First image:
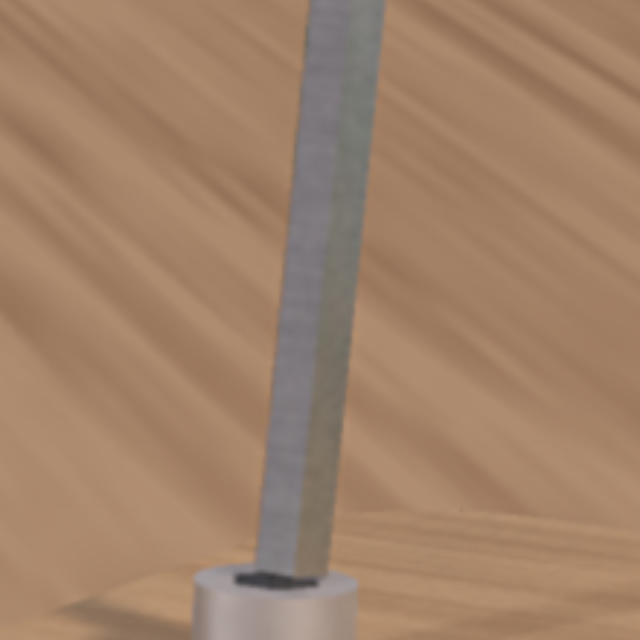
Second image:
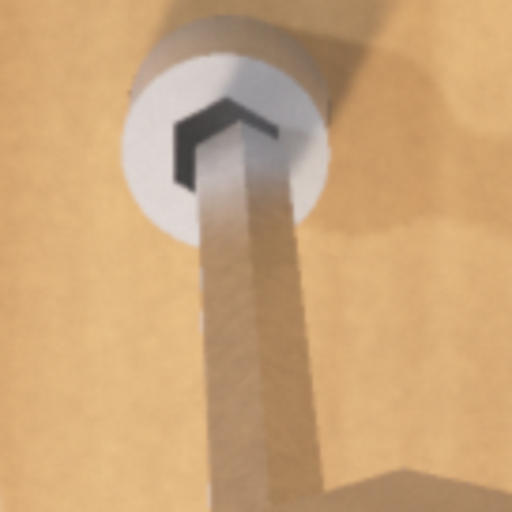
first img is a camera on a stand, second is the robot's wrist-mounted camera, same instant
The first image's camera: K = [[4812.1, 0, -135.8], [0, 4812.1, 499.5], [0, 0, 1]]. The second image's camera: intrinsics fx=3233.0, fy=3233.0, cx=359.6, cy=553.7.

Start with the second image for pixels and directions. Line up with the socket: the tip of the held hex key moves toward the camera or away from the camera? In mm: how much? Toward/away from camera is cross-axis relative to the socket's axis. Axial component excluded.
0 mm
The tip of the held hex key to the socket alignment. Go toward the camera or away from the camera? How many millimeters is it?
0 mm
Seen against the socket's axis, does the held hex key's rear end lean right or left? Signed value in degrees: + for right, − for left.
3.7
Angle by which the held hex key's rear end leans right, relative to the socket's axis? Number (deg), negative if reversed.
3.7
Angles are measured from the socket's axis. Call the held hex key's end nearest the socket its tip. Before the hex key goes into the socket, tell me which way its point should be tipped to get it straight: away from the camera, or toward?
Away
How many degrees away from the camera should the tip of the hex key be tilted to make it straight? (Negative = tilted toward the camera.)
1.7°
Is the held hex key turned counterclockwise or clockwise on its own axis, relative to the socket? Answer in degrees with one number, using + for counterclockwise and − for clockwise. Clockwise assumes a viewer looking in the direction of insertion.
1.4
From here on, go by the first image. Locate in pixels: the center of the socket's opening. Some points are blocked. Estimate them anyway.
(275, 580)
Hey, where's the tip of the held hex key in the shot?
(290, 574)
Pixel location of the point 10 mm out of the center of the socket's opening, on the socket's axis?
(283, 376)
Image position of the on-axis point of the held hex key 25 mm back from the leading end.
(341, 58)
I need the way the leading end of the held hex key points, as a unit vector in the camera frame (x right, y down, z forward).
[-0.08, 0.98, 0.17]
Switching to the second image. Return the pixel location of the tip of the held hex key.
(241, 167)
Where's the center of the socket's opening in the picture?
(225, 154)
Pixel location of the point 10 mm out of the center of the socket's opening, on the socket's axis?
(215, 249)
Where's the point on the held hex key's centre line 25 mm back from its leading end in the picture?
(263, 466)
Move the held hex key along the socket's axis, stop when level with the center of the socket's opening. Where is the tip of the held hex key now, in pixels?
(241, 165)
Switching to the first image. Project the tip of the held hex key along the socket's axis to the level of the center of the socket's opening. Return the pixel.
(289, 579)
